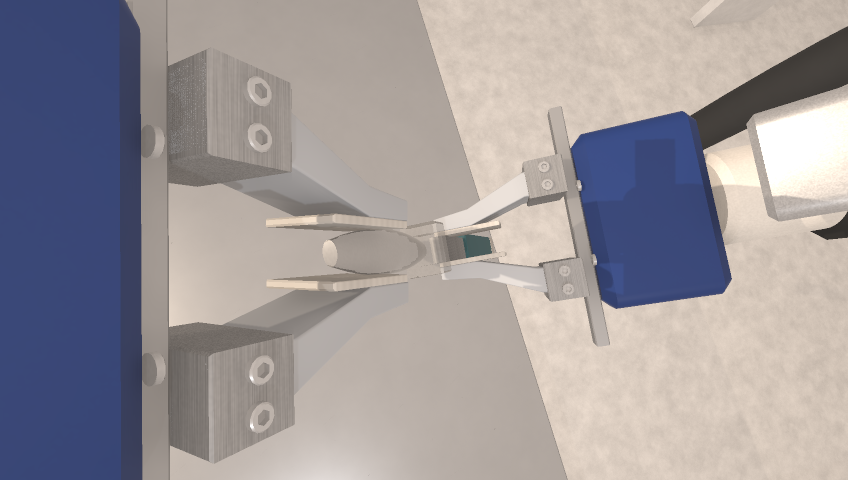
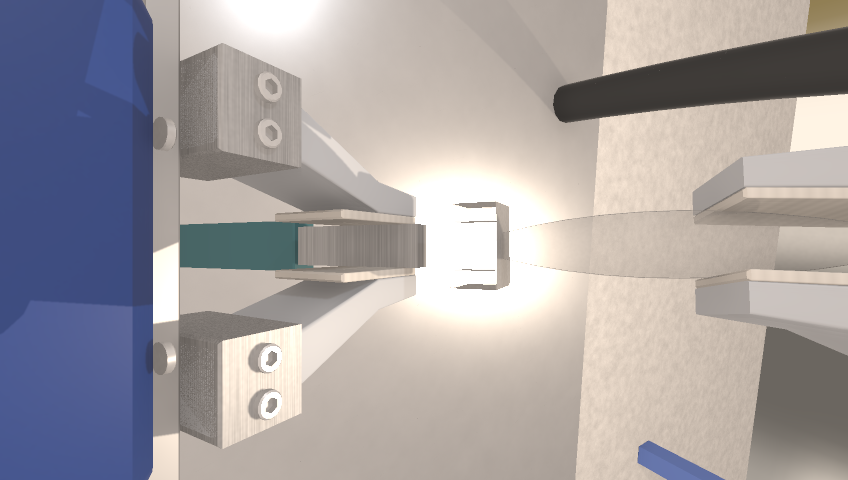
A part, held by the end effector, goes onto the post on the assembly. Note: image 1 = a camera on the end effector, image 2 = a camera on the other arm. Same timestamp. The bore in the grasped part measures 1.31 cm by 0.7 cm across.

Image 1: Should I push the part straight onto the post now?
Yes. It's lined up and straight, so push it straight on.
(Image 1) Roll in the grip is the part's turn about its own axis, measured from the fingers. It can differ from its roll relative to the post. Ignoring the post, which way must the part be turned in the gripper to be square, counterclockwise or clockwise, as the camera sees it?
It must be turned clockwise in the gripper.
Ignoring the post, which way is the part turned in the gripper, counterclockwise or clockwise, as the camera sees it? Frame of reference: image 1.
It's turned counterclockwise in the gripper.
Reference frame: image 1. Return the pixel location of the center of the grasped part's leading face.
[430, 249]
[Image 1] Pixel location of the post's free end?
[437, 249]
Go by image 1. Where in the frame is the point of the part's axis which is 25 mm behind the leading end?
[411, 250]
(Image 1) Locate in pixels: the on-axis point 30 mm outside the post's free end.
[416, 250]
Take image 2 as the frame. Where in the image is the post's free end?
[422, 245]
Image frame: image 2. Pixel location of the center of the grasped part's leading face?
[458, 246]
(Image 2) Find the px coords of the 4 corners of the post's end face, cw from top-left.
[417, 223], [426, 224], [426, 266], [417, 268]
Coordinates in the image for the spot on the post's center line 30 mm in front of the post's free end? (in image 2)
[527, 245]
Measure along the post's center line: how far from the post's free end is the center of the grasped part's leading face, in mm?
11 mm
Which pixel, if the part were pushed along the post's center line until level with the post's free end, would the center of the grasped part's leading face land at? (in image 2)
[422, 246]
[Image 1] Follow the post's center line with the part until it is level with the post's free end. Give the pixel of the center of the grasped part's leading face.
[437, 249]
